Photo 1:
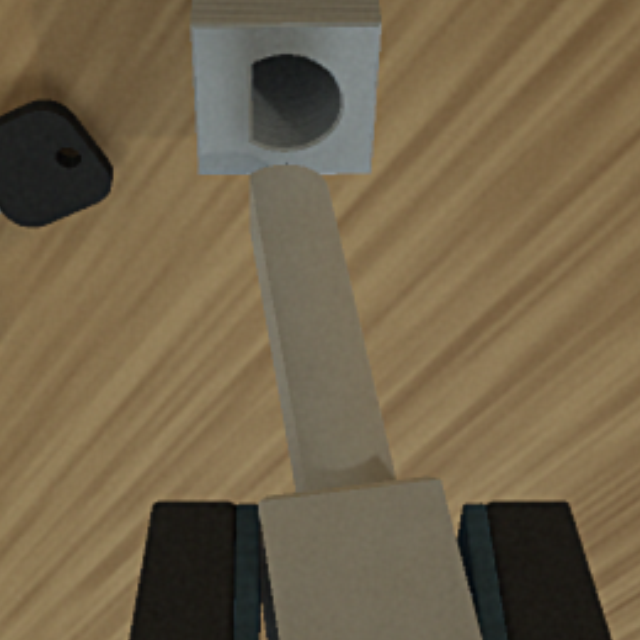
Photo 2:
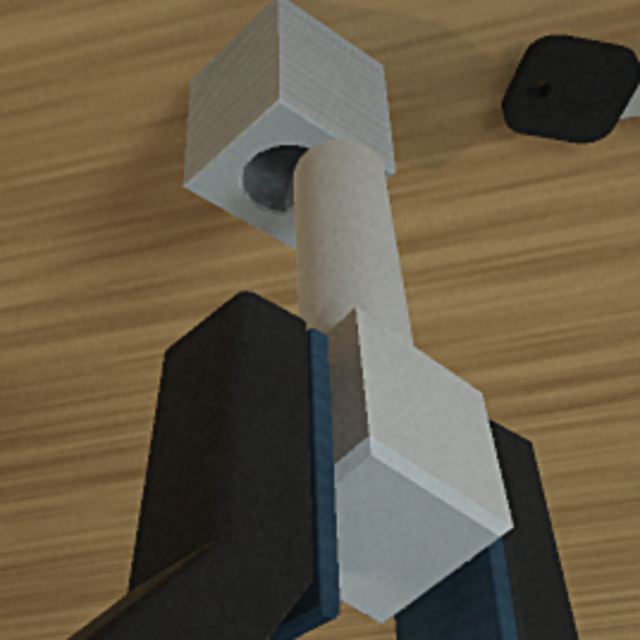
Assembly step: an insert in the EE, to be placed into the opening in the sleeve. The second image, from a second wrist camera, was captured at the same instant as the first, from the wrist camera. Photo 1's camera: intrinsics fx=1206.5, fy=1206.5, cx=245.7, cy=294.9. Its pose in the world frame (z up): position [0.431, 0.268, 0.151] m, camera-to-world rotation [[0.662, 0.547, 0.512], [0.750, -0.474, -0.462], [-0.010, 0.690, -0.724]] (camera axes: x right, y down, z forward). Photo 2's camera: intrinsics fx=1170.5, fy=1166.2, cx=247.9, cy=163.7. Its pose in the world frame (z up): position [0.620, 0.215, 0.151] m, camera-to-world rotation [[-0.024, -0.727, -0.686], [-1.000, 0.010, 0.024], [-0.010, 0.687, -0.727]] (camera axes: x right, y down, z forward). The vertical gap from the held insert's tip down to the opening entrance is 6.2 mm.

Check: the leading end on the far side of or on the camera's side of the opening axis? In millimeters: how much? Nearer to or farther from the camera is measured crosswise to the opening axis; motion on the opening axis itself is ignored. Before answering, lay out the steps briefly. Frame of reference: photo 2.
Photo 2: leading end at (338, 177), opening at (288, 181)
Photo 1: leading end at (278, 196), opening at (285, 104)
Let g be the gap along the axis, d the offset away from photo 2's camera, and s the offset to the right in photo 2
s ≈ 7.3 mm
In photo 2 it looks -0.4 mm out along the axis: 0.7 g + 0.72 d - 0.02 s = -0.4
In photo 1 it looks 11.5 mm out along the axis: 0.57 g - 0.62 d + 0.55 s = 11.5
Solving: g = 6.2 mm, d = -6.4 mm
=> 6.4 mm to the camera's side

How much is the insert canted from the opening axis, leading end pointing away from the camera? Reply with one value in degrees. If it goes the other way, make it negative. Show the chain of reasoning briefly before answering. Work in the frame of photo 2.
If it were straight, the insert would be seen about 44° from end-on
It's seen about 32° from end-on
Its back end leans 44 - 32 = 12° towards the camera, so its leading end points away from the camera
=> 12

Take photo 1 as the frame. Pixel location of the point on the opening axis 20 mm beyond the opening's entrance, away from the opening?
(287, 206)

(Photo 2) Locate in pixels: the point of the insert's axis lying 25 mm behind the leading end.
(349, 282)

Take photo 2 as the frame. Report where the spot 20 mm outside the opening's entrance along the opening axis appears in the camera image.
(290, 282)

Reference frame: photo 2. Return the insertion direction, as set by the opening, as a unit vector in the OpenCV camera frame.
[0.01, -0.69, 0.73]

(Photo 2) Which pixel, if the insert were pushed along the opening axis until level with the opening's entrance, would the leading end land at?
(337, 147)

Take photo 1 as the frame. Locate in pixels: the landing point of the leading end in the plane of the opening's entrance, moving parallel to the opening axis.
(277, 166)
